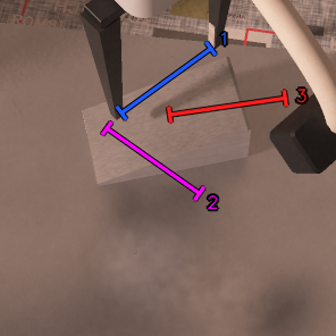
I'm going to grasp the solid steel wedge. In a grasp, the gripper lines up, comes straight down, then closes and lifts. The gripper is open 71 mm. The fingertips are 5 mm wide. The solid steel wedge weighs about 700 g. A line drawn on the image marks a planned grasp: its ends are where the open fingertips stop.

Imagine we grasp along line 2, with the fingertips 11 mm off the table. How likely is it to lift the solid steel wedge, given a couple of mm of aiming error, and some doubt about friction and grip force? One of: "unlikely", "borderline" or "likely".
unlikely
